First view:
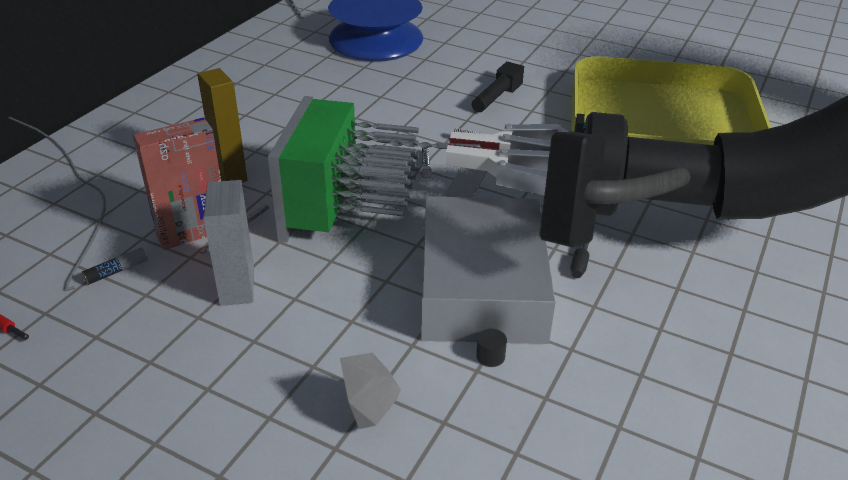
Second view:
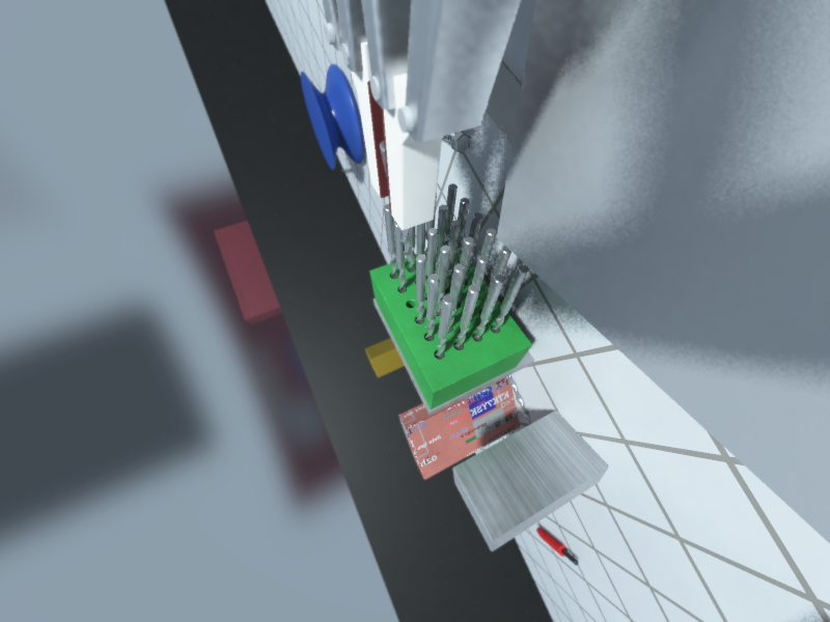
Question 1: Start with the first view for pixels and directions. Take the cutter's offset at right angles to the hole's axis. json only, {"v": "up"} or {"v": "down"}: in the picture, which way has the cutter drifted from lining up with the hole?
{"v": "up"}
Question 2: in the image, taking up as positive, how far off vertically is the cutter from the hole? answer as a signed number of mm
+1.1 mm
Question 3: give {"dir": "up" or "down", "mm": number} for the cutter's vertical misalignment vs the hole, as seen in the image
{"dir": "up", "mm": 1.1}
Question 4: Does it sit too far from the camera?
Yes.
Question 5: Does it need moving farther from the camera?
No.
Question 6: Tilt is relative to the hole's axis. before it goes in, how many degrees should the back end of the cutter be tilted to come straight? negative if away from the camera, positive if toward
-14°
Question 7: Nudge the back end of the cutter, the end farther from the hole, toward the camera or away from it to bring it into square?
Away from it
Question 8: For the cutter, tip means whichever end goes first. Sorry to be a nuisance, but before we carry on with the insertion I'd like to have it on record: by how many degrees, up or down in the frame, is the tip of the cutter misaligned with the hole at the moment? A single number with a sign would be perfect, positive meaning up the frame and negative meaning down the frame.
-3°
